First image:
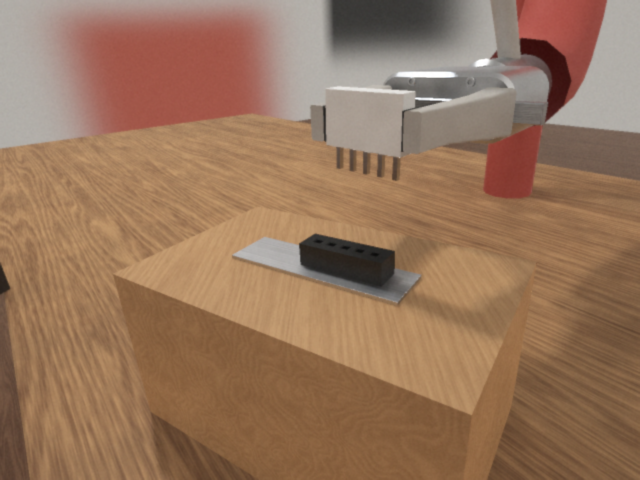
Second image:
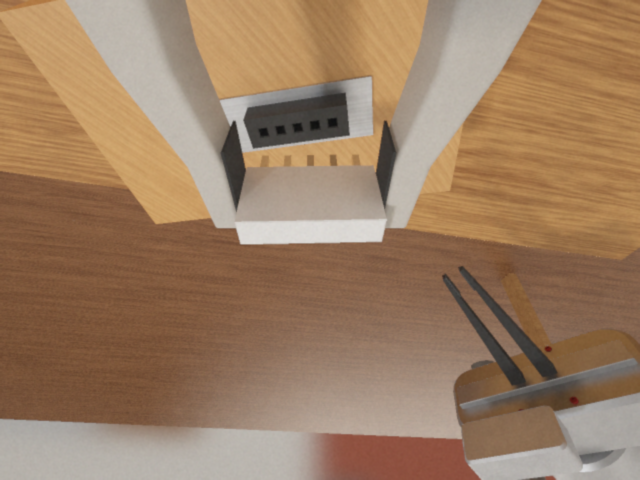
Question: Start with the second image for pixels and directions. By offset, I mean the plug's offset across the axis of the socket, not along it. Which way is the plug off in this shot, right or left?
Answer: It's off to the right.
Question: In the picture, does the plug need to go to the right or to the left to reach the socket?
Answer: It needs to go to the left.
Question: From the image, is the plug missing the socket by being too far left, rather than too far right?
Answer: No
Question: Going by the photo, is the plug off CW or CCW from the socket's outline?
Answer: It's off 9° CW.
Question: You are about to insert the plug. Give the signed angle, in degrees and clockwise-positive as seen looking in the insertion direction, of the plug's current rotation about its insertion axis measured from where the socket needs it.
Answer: +9°
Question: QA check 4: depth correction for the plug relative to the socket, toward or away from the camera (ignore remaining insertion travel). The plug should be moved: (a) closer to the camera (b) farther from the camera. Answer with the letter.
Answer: b
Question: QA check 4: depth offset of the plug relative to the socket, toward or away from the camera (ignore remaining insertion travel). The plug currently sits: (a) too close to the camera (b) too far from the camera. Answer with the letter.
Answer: a
